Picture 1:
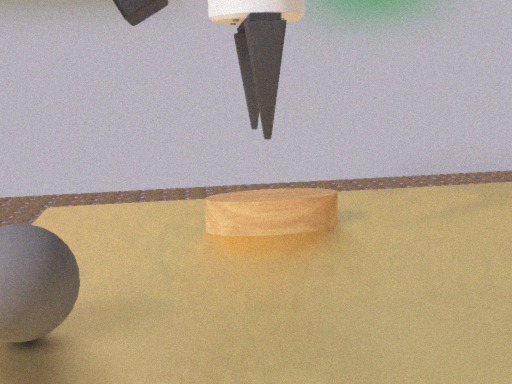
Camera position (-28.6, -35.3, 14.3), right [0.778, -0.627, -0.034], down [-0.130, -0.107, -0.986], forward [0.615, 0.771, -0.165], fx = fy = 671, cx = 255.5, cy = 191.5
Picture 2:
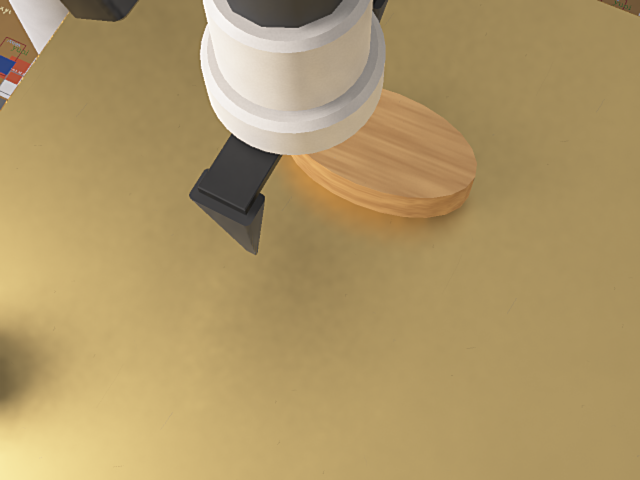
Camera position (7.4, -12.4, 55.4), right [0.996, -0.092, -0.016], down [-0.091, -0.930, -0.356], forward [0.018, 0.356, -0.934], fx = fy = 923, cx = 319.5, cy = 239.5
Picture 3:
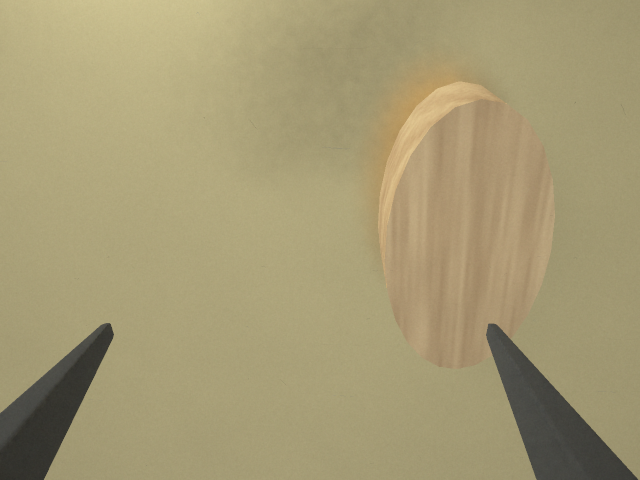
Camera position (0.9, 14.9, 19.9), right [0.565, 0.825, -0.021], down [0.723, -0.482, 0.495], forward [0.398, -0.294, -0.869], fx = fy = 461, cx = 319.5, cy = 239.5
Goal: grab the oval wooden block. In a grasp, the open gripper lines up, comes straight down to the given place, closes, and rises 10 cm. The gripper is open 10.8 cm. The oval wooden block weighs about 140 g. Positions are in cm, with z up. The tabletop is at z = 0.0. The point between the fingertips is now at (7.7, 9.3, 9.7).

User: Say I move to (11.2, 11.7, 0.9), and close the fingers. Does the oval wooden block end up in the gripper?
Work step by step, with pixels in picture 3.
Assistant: Open fingertips: (280, 230) and (512, 229)
Their height above the table: 0.9 cm
Way in: a finger hits the oval wooden block at (530, 259).
Answer: No

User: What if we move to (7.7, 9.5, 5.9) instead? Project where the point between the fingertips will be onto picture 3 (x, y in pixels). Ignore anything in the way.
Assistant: (309, 257)

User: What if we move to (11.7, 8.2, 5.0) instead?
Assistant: (340, 328)
